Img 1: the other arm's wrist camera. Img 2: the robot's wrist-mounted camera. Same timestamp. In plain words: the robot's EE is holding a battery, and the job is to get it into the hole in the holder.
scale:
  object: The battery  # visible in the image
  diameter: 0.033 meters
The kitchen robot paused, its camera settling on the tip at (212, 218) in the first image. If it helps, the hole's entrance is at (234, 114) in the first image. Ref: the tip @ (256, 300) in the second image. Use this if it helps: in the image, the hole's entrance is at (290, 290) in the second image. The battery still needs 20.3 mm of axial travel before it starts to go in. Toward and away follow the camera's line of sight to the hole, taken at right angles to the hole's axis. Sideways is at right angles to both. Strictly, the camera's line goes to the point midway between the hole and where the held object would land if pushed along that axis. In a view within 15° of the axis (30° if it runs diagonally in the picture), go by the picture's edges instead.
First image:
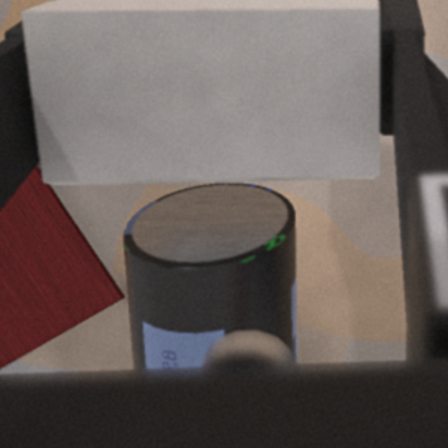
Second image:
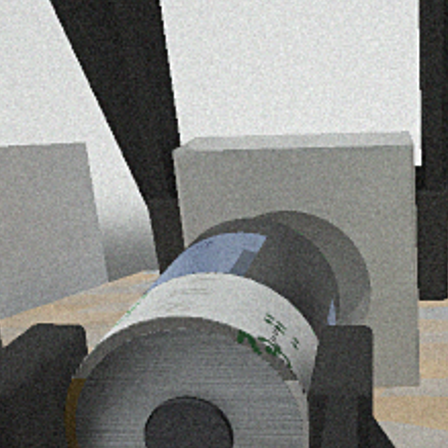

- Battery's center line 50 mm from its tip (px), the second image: (206, 401)
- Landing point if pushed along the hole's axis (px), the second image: (267, 273)
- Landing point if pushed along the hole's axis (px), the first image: (206, 122)
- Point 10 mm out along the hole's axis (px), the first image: (237, 161)
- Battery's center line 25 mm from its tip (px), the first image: (217, 328)
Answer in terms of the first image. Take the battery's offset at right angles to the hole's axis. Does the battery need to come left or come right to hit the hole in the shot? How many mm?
Right, 5.5 mm
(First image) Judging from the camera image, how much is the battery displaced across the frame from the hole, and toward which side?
5.5 mm toward the left
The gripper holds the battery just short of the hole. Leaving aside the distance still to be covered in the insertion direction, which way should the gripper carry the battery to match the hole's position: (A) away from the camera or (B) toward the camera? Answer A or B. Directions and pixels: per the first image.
A
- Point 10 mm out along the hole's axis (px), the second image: (286, 304)
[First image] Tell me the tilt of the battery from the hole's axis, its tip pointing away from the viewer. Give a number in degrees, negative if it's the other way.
0
